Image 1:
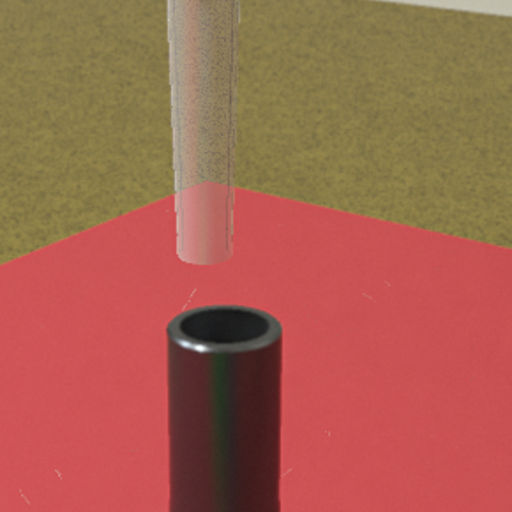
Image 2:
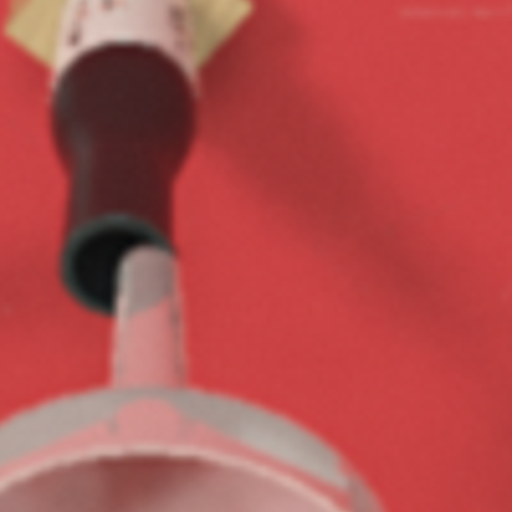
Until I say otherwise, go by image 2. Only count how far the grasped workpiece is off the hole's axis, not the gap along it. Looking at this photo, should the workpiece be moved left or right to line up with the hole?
It should be moved left.
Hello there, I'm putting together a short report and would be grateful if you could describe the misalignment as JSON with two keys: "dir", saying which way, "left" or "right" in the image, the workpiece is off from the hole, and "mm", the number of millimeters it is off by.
{"dir": "right", "mm": 5}
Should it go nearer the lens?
No
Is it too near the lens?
Yes
